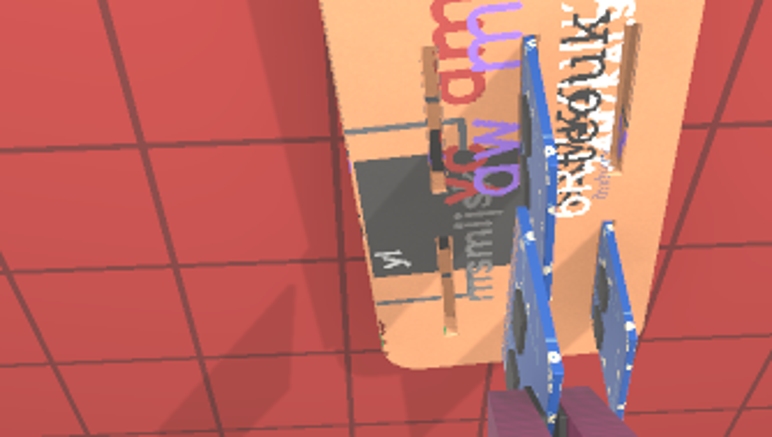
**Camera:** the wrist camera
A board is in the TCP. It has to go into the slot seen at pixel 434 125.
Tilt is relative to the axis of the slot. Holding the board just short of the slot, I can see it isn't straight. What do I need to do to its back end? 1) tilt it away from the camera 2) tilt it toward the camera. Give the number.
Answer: 1
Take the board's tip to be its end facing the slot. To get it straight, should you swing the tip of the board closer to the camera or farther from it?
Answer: closer
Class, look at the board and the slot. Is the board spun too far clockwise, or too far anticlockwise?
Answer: clockwise
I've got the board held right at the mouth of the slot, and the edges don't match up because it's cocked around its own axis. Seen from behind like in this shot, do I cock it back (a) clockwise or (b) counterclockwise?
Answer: b
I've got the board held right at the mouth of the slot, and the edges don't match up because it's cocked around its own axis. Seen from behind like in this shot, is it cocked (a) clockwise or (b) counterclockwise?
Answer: a
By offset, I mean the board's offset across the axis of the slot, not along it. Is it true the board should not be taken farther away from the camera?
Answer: Yes
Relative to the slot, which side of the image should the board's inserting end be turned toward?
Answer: Right
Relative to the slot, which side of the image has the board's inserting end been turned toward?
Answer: Left
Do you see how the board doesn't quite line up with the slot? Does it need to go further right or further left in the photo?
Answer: It needs to go further left.
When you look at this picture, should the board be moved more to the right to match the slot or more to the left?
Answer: left
